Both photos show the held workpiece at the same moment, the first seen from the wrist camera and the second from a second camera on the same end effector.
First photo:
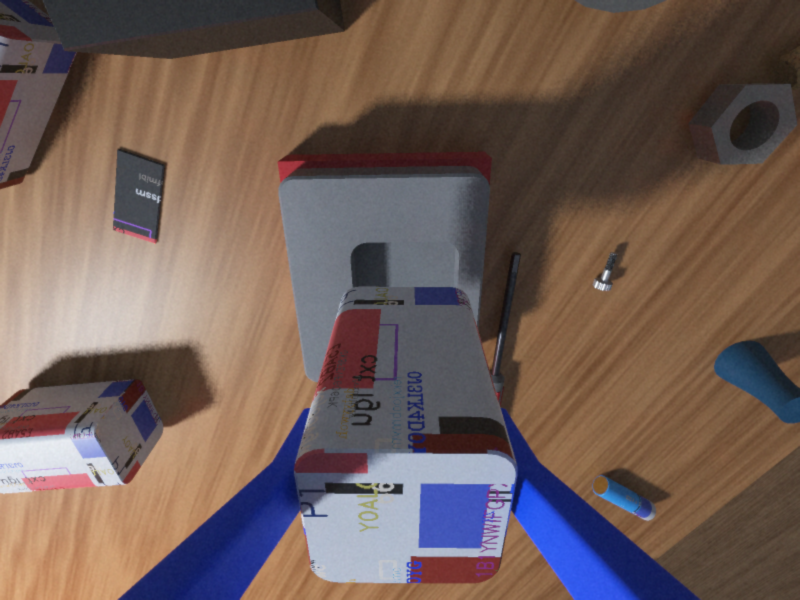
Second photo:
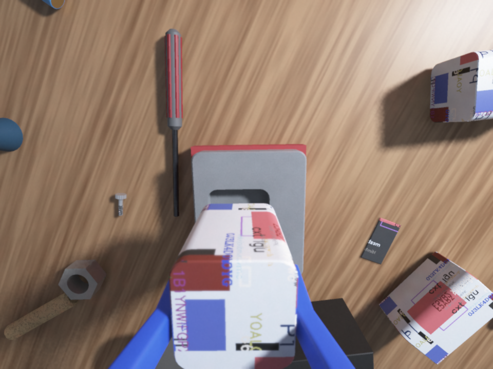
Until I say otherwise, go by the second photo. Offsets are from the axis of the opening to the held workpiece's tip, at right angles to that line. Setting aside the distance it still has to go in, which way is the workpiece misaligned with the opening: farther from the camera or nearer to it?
Nearer
